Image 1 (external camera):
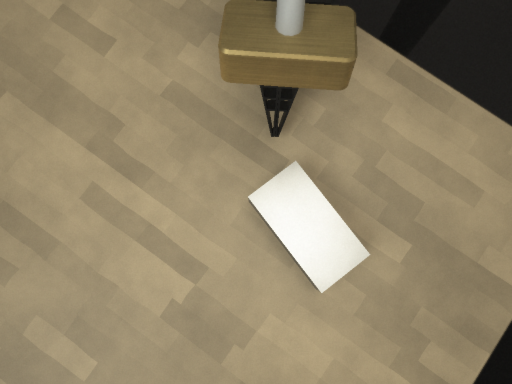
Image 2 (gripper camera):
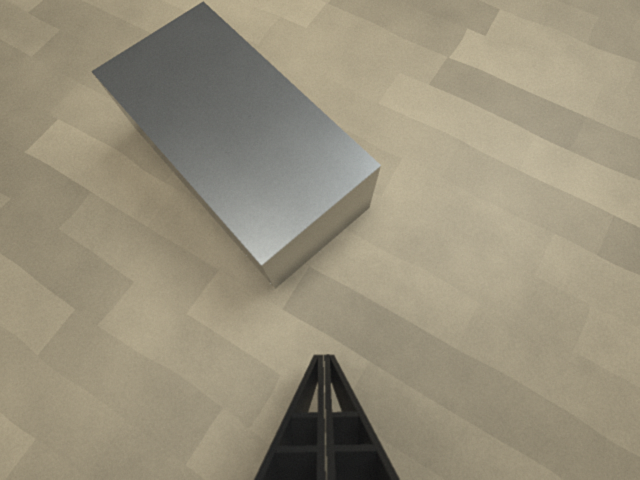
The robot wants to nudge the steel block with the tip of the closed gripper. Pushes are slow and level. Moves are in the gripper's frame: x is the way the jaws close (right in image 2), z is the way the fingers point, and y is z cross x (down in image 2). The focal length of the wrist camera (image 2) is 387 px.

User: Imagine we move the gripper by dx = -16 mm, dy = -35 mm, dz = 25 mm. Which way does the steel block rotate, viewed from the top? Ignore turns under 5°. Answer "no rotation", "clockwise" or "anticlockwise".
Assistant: no rotation
